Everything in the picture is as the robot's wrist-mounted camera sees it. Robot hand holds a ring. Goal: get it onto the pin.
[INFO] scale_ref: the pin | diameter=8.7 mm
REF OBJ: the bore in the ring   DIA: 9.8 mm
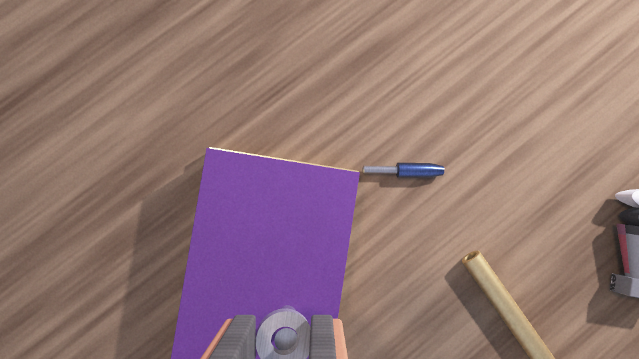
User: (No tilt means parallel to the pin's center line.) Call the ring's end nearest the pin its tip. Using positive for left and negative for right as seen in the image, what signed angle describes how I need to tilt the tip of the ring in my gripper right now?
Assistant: -5°
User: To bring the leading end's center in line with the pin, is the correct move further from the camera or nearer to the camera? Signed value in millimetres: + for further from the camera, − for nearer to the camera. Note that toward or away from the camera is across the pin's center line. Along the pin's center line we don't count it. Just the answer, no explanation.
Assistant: 1.8
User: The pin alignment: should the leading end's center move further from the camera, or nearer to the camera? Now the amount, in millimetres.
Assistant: Further, 1.8 mm
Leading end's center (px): (283, 336)
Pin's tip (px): (286, 340)
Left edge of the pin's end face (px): (274, 340)
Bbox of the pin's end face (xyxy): [274, 328, 298, 352]
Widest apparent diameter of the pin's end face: 24 px
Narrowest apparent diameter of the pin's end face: 23 px
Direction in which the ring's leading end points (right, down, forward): [-0.16, 0.08, 0.98]
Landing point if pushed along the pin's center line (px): (283, 335)
